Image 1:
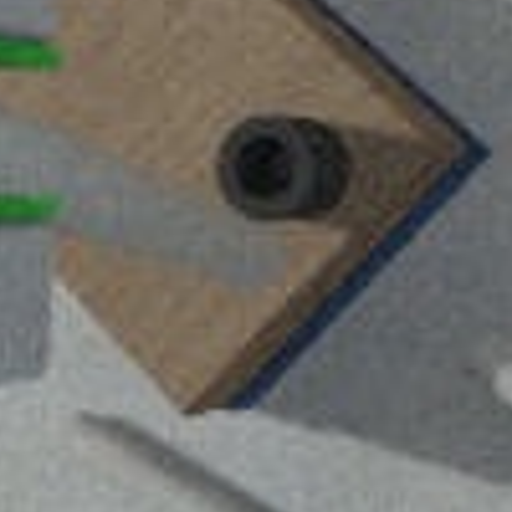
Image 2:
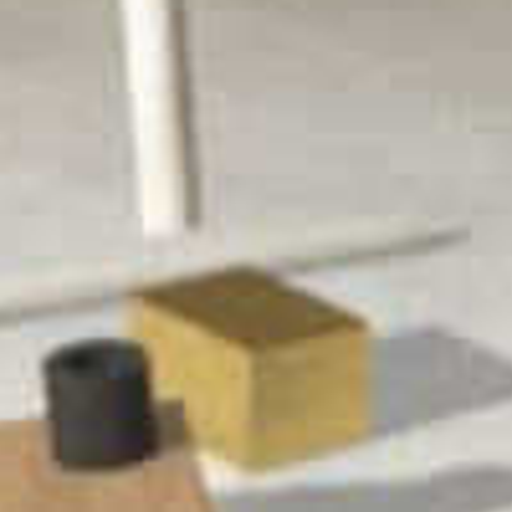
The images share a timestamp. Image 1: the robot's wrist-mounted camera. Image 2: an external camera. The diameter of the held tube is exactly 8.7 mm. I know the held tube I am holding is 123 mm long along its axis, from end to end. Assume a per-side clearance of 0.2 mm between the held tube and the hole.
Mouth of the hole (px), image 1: (265, 168)
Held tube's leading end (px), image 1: (252, 259)
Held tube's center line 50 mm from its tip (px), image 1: (154, 220)
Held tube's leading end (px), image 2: (173, 228)
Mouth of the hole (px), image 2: (94, 358)
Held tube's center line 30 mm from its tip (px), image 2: (156, 22)
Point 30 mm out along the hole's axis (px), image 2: (73, 167)
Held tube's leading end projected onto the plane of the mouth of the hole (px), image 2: (186, 359)
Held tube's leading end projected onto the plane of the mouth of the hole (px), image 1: (304, 254)
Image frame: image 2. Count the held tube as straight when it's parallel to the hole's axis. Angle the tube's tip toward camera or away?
away
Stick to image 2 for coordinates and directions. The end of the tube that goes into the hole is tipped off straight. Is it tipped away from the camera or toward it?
toward
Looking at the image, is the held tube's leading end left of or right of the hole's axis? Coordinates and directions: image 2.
Right
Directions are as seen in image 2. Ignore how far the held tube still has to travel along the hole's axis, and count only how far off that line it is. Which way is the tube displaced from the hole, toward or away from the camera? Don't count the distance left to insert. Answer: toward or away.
toward
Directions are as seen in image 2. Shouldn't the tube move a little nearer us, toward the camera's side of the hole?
No
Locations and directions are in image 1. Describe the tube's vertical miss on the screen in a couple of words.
Too far down
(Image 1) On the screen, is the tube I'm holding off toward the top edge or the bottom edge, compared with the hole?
bottom
